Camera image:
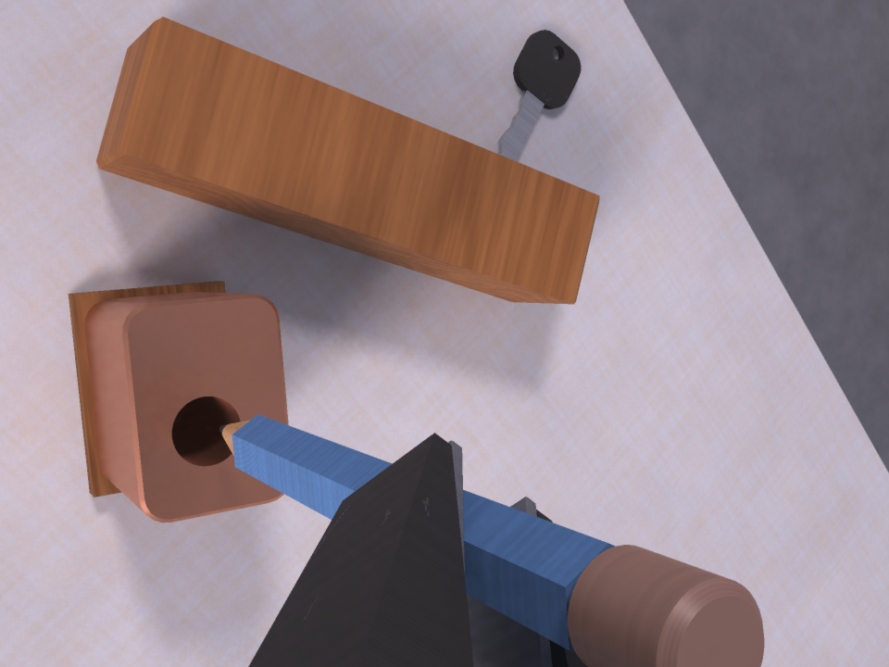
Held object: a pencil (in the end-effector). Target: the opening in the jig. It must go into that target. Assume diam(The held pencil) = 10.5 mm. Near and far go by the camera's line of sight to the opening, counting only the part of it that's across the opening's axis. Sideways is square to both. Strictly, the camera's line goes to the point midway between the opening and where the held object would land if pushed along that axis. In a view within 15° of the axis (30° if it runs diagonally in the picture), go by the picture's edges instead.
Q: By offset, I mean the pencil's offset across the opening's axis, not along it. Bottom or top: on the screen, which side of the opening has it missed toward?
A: top
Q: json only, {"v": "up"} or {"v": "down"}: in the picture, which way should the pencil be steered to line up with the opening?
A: {"v": "down"}
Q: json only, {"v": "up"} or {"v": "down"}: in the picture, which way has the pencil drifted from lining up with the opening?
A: {"v": "up"}
